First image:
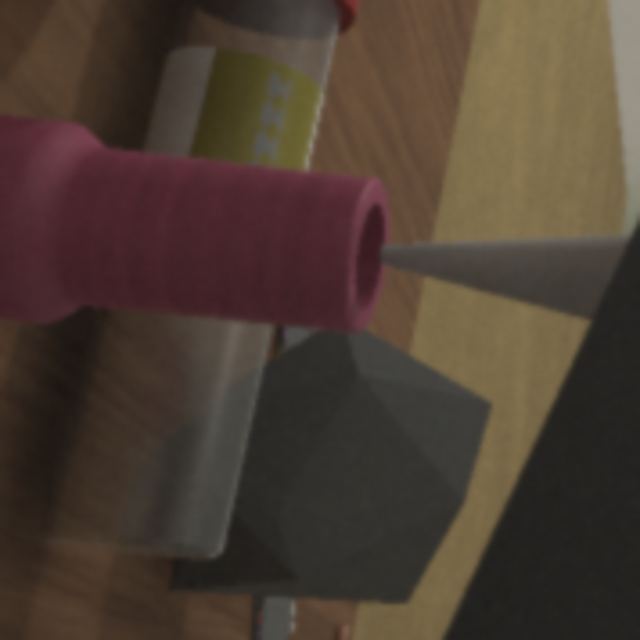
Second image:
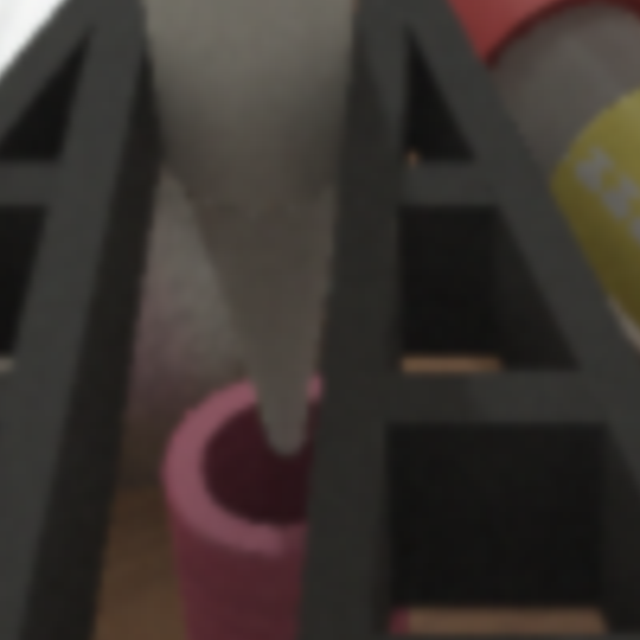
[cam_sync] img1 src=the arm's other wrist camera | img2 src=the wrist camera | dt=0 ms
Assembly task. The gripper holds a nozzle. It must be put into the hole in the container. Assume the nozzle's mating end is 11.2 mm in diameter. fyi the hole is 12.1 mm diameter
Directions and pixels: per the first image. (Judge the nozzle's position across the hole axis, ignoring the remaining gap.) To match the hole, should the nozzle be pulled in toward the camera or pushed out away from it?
Pulled in

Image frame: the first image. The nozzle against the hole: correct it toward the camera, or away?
toward the camera
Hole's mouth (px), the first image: (370, 256)
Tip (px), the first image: (382, 254)
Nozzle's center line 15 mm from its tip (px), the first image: (518, 269)
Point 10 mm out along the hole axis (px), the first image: (461, 266)
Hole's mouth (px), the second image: (282, 460)
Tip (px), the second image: (286, 441)
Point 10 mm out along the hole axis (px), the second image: (274, 366)
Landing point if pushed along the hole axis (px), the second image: (287, 451)
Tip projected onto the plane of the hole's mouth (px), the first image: (372, 253)

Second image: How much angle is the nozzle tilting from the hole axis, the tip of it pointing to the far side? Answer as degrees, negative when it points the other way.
-0.1
